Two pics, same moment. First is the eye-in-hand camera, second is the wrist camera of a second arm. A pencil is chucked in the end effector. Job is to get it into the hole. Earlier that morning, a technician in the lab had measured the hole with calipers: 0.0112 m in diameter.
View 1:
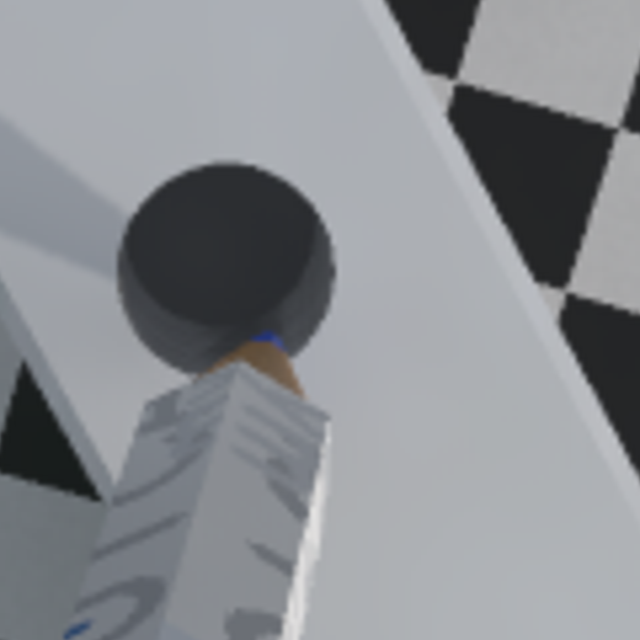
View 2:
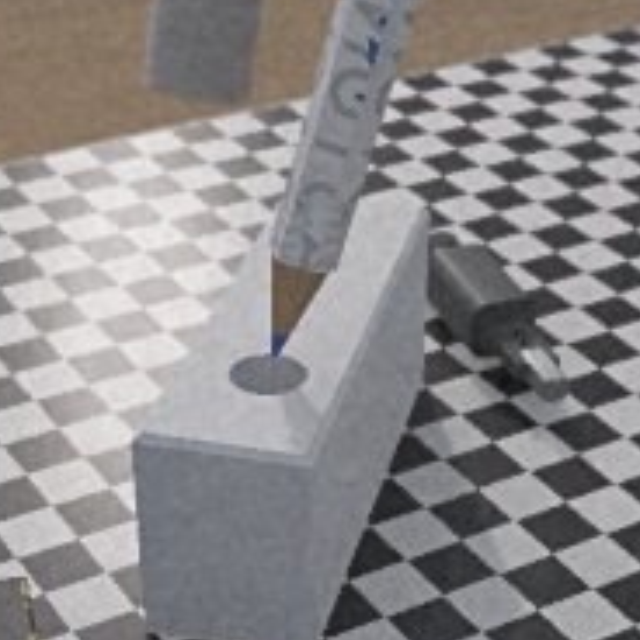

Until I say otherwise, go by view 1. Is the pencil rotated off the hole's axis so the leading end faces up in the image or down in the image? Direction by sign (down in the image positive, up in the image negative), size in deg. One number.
-16

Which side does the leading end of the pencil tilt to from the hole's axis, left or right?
right

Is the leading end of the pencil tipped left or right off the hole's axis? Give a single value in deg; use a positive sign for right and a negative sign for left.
+7

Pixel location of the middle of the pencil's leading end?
(268, 340)

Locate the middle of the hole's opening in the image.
(225, 272)

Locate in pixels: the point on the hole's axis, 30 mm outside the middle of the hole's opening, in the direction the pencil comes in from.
(235, 334)

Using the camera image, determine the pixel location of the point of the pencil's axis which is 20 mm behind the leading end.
(223, 501)

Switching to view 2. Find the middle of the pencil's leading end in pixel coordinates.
(274, 355)

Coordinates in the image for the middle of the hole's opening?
(268, 374)

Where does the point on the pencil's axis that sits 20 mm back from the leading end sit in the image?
(312, 224)

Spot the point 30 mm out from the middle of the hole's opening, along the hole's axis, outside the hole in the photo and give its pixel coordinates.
(263, 174)

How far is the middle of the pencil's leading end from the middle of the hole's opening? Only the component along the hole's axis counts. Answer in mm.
0.7 mm

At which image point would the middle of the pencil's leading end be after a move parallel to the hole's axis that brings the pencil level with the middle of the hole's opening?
(274, 359)

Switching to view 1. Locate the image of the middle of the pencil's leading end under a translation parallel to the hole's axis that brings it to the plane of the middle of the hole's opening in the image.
(267, 339)

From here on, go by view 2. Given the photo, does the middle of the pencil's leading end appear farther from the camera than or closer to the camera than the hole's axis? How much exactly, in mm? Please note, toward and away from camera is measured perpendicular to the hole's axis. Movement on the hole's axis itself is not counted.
4.0 mm farther
